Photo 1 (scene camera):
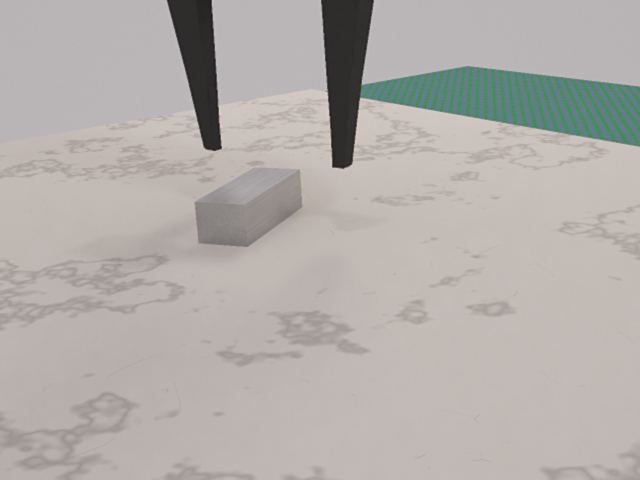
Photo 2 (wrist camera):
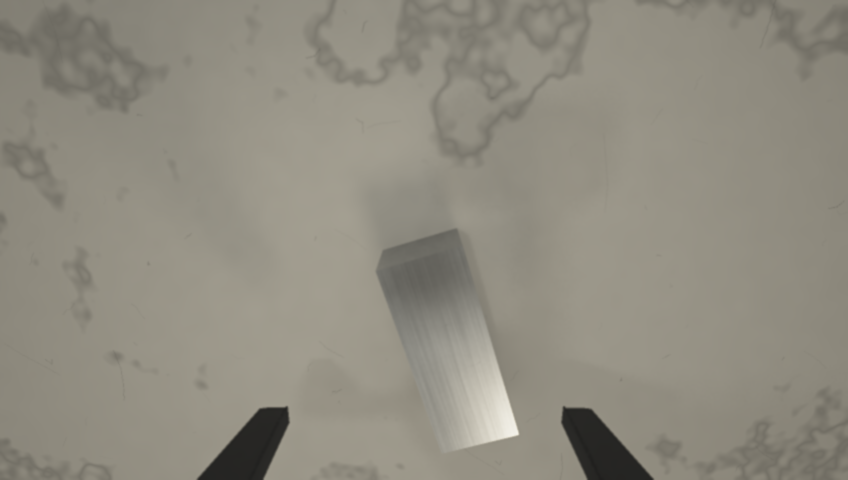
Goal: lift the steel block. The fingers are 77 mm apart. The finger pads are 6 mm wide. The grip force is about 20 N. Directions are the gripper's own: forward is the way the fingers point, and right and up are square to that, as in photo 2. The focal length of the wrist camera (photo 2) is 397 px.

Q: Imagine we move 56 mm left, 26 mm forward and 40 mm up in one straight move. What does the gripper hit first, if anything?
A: The steel block

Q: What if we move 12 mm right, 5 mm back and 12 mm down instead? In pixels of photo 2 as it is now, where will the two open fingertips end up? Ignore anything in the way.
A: (330, 463) and (606, 464)

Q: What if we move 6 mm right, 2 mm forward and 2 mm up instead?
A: (313, 402) and (582, 402)
